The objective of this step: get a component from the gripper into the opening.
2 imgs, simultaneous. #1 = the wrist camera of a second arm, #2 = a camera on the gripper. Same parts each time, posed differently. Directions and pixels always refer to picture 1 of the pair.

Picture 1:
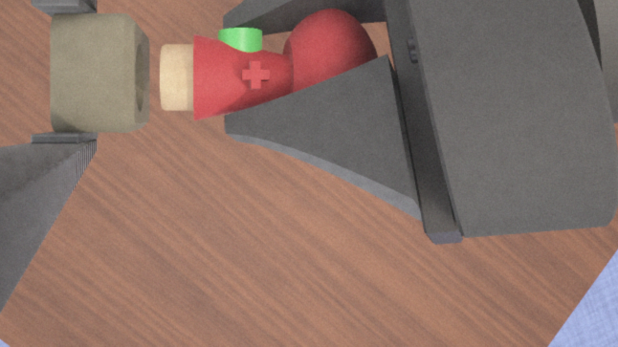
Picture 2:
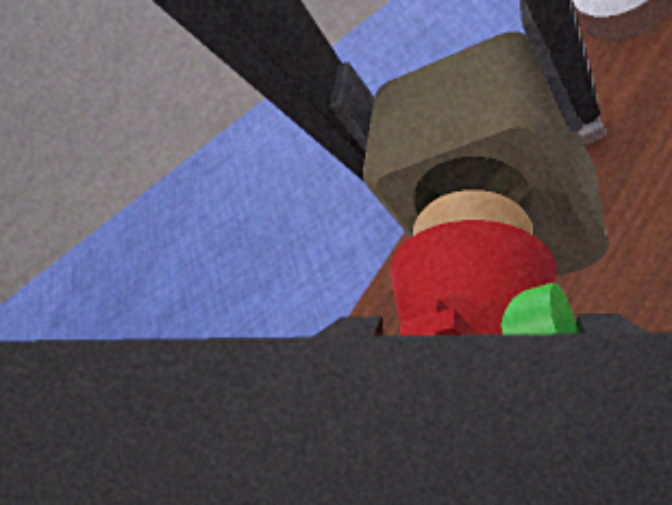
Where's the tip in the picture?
(162, 77)
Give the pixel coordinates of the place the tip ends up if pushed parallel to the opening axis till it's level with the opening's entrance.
(139, 77)
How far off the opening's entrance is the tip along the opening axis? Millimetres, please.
6.2 mm

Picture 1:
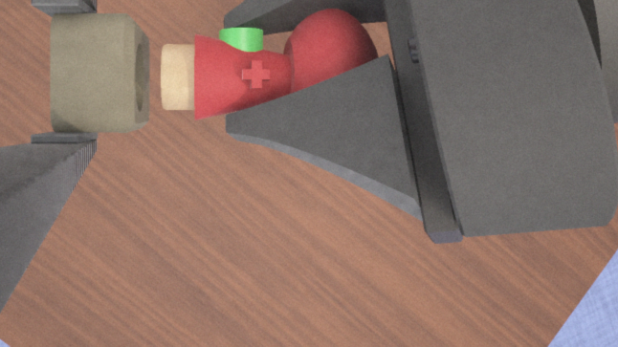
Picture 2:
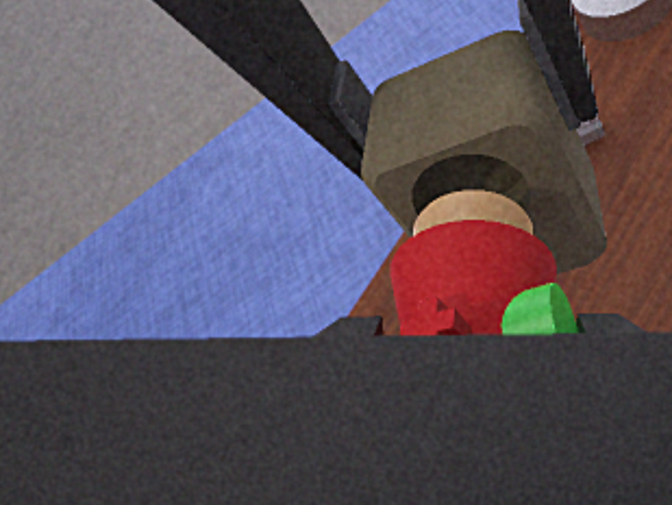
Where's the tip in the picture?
(163, 77)
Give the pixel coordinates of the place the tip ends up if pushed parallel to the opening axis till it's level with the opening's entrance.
(140, 77)
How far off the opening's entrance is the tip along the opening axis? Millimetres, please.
6.5 mm

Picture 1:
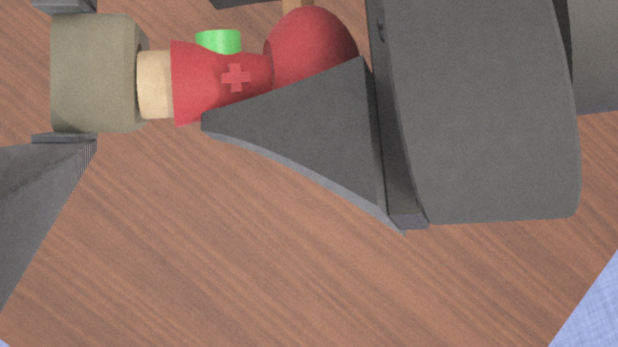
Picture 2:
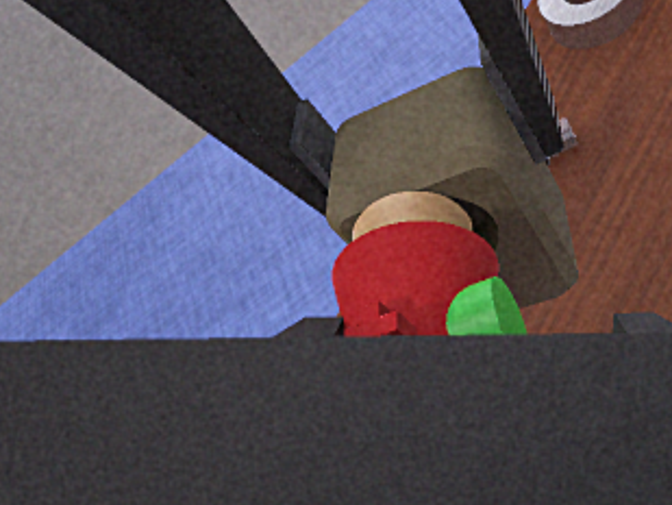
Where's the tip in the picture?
(140, 85)
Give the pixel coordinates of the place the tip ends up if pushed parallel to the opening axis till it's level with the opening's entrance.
(137, 85)
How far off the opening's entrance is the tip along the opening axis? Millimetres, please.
0.7 mm

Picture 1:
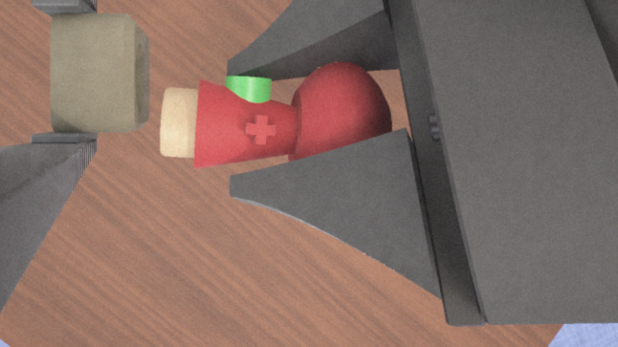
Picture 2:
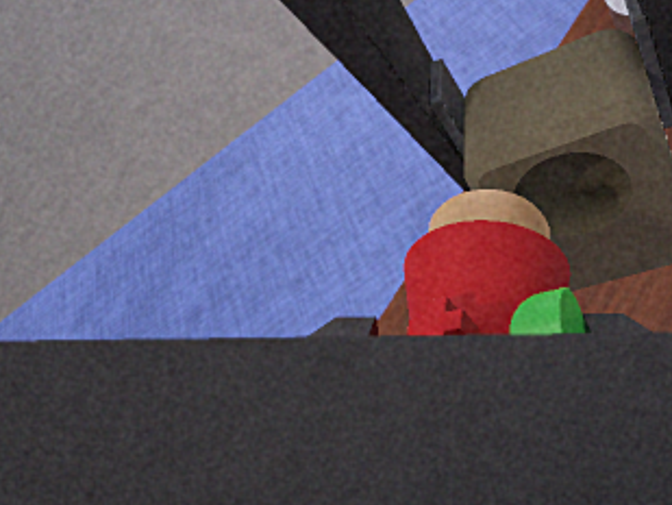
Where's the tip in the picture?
(164, 121)
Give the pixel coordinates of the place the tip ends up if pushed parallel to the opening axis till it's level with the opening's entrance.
(136, 121)
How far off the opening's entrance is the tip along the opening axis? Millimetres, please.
7.2 mm
